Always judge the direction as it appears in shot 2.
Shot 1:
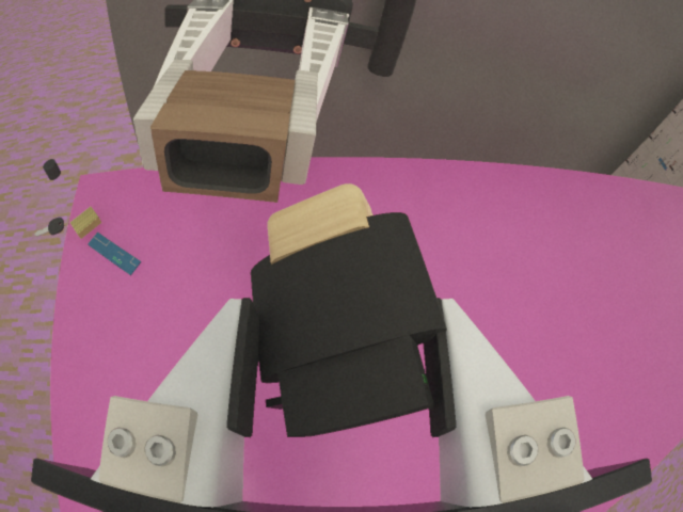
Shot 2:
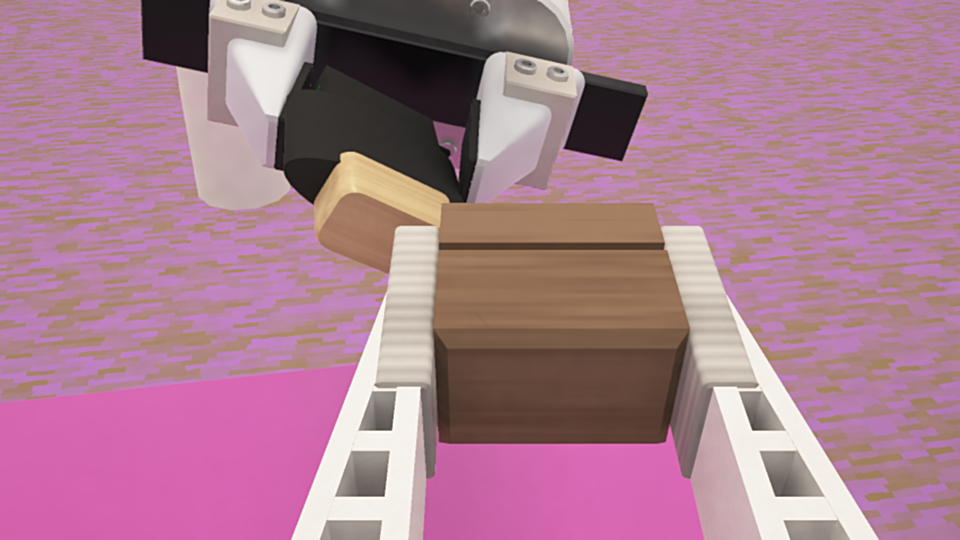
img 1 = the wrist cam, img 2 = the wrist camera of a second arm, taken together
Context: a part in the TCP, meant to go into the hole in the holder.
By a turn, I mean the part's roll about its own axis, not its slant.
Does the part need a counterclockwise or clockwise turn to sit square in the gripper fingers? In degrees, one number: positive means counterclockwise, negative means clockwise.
21
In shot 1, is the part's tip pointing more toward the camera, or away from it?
Away
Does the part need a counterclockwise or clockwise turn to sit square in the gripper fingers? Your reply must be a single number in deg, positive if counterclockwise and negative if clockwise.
21
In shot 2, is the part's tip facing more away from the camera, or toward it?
Toward
